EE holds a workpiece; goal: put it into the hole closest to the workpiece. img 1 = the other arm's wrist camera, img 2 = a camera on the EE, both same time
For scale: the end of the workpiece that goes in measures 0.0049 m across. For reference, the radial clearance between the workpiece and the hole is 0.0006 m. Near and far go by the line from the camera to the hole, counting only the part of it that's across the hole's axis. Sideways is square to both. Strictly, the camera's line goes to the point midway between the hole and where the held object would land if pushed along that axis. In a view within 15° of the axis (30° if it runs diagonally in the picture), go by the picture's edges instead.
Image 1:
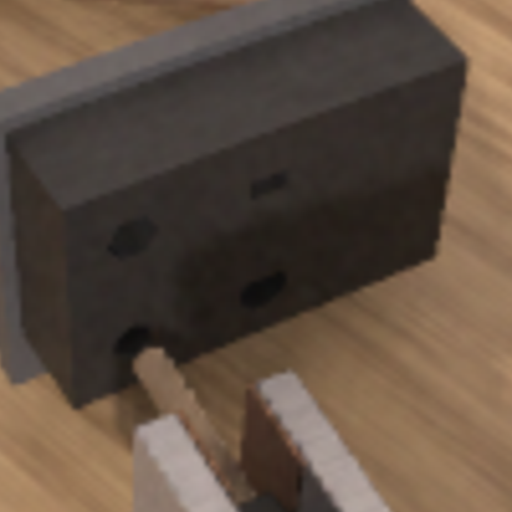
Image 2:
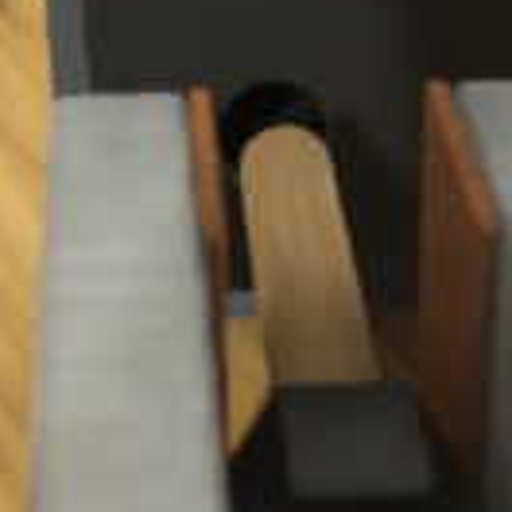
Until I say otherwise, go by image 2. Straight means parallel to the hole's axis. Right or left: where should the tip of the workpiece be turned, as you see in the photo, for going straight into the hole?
left
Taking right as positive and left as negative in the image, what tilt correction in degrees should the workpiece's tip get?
-3°
